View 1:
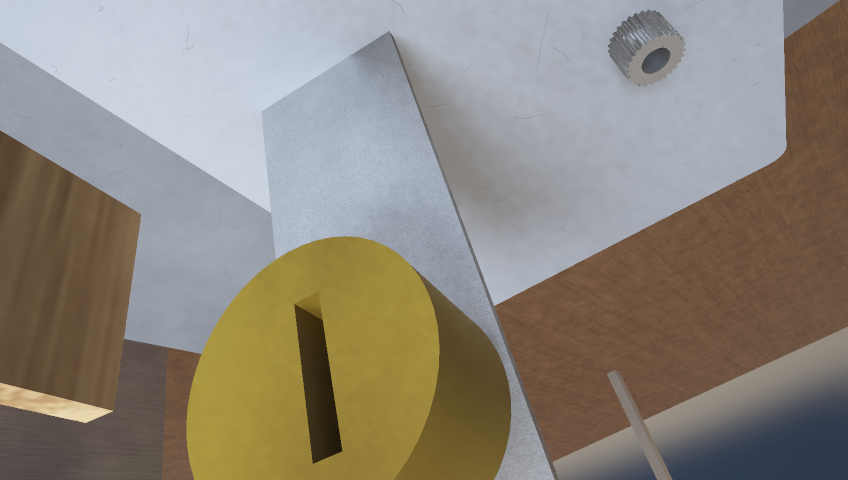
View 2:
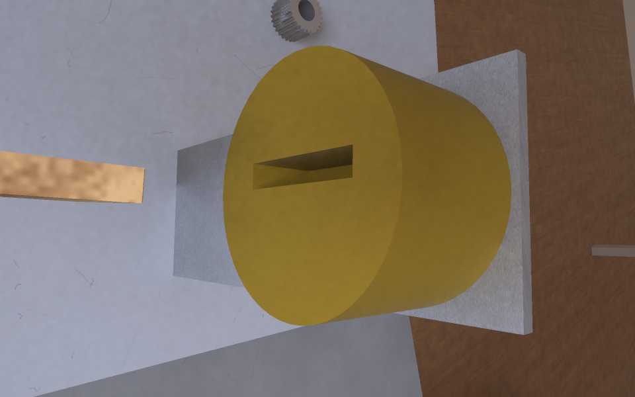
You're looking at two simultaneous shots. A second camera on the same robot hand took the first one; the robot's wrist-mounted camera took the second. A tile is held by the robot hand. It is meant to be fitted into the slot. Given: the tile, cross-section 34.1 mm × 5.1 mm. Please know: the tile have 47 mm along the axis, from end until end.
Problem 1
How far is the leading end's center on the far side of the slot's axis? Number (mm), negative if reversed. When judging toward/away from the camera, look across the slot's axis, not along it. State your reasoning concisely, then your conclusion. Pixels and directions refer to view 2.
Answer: View 2: leading end at (106, 187), slot at (296, 169)
View 1: leading end at (117, 307), slot at (315, 370)
Let g be the gap along the axis, d the offset away from view 2's camera, and s the offset downward in view 2
s ≈ 7.3 mm
In view 2 it looks 31.8 mm out along the axis: 0.78 g + 0.62 d - 0.03 s = 31.8
In view 1 it looks 3.7 mm across the axis (down is positive): -0.83 d + 0.56 s = 3.7
Solving: g = 40.7 mm, d = 0.5 mm
=> 0.5
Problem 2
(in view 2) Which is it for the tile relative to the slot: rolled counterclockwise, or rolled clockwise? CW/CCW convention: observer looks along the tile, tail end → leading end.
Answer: Clockwise
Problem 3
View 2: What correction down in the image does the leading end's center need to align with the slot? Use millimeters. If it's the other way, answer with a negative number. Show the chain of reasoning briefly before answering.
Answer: Leading end at (106, 187), slot at (296, 169)
Gap along the axis ≈ 40.4 mm
Pushed straight in, it lands at (291, 201)
Its miss has a component of 32.0 px down in the image
Scale that way ≈ 4.38 px/mm
Offset = 32.0 / 4.38 = 7.3 mm
=> -7.3
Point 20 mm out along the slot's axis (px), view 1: (248, 339)
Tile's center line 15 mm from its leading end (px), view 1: (18, 265)
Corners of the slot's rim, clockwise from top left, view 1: (294, 303), (318, 291), (342, 451), (312, 463)
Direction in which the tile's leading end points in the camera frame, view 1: [0.43, 0.46, 0.78]
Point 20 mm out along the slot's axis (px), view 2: (218, 159)
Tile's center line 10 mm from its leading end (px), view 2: (40, 181)
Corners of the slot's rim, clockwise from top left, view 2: (253, 163), (352, 144), (352, 177), (252, 189)
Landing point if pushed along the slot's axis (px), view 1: (286, 376)
